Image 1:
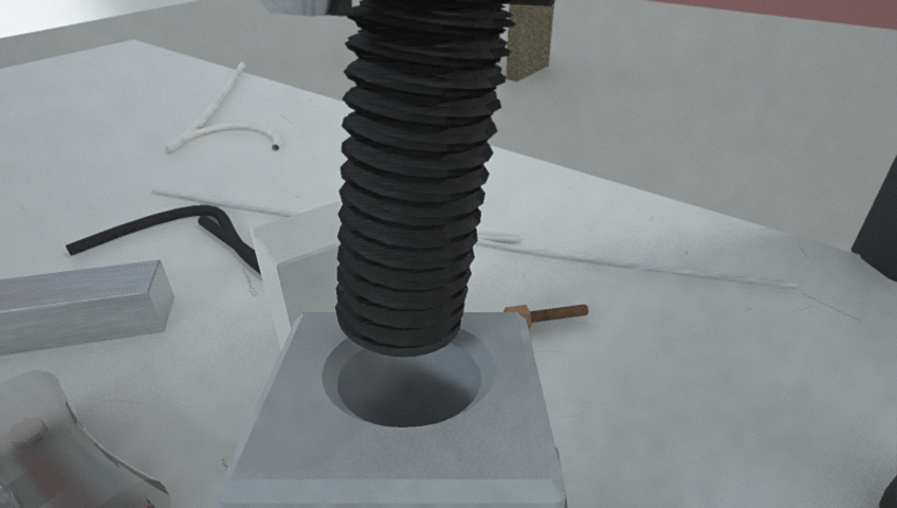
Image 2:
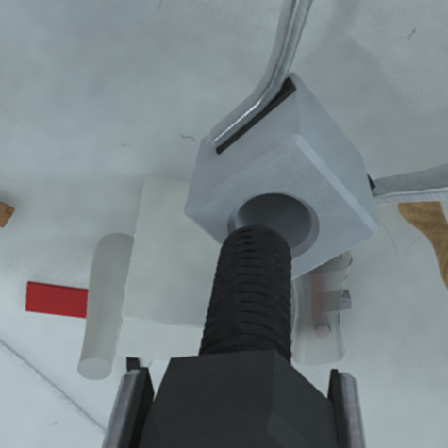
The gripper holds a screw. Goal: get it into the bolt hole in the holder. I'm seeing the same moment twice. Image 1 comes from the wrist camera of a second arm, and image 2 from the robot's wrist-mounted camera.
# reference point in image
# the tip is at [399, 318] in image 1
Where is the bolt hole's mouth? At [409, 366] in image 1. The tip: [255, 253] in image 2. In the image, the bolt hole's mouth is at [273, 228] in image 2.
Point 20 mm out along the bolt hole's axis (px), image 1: [404, 241]
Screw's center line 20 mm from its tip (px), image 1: [411, 202]
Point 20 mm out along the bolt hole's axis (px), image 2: [272, 282]
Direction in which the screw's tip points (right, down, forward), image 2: [0.03, -0.51, 0.86]
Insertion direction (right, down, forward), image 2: [0.01, -0.63, 0.77]
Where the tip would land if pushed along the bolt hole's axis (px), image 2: [256, 245]
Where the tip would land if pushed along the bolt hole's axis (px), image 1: [400, 336]
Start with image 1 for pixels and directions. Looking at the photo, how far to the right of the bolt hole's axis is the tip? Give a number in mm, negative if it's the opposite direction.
-1.2
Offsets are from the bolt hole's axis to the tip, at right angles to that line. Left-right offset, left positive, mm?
1.2 mm
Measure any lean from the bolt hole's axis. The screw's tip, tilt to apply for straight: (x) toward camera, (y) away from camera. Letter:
x
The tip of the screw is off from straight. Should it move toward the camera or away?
toward
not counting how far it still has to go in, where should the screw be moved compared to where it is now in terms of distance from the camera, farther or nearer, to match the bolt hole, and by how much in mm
nearer, 7.8 mm
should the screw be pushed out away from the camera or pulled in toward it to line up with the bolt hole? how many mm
pulled in toward the camera, 7.8 mm
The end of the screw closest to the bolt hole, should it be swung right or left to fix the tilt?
It should be swung right.
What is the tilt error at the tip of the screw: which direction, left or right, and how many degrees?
Left, 7°
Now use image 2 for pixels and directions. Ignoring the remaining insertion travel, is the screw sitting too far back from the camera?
Yes.
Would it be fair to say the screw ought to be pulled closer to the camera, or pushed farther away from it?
pulled
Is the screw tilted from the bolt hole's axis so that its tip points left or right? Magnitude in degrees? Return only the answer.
Right, 2°
